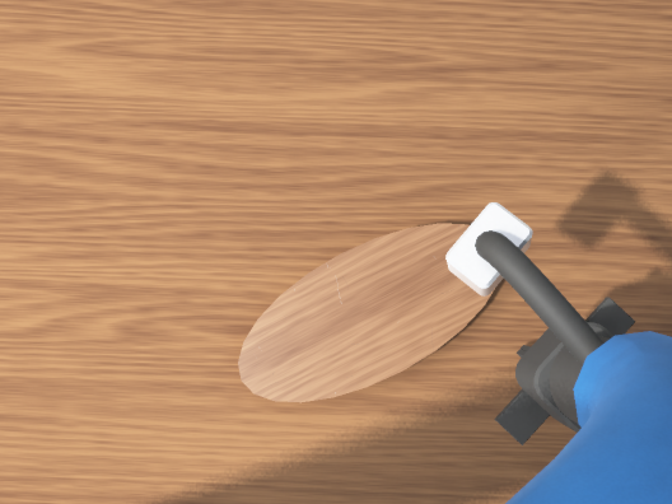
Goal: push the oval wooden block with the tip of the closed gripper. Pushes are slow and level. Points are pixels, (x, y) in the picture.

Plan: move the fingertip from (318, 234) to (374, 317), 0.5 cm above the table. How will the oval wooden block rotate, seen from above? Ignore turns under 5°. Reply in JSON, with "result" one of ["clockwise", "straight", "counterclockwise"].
{"result": "straight"}
